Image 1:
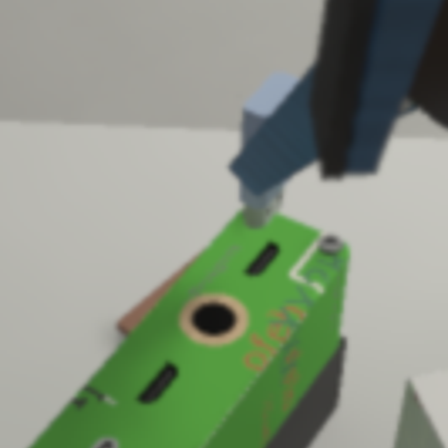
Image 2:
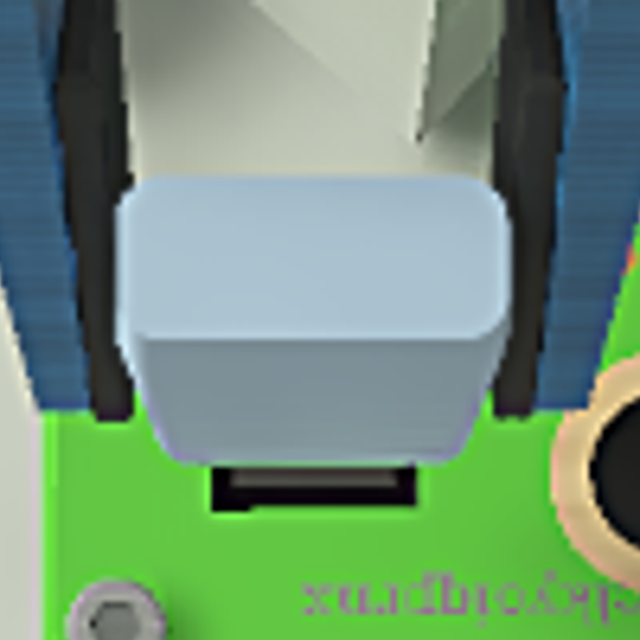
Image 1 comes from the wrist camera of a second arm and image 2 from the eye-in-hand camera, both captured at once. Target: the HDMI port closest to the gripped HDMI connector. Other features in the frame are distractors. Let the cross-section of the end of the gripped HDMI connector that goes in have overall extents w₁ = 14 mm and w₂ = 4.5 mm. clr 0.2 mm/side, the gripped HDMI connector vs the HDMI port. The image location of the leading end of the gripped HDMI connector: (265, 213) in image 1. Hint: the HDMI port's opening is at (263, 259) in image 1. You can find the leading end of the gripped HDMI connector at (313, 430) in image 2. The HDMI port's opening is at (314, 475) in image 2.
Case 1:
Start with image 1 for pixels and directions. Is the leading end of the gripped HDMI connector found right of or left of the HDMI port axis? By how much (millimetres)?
0 mm

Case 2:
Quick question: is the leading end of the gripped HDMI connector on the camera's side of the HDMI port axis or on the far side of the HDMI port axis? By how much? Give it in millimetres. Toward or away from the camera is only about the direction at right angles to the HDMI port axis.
0 mm

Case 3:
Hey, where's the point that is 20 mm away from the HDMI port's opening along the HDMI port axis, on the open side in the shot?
(266, 204)

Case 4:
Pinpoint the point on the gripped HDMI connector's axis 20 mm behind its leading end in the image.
(269, 153)

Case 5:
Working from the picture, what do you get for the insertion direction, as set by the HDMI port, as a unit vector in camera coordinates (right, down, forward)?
[0.03, 0.67, 0.74]

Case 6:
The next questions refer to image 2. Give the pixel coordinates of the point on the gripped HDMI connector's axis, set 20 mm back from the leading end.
(313, 355)

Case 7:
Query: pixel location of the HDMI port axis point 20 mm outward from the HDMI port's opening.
(314, 417)

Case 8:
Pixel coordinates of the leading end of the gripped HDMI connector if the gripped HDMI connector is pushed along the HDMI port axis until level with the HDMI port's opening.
(313, 477)

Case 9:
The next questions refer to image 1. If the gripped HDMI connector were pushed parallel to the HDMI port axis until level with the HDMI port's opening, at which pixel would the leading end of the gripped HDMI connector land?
(263, 259)
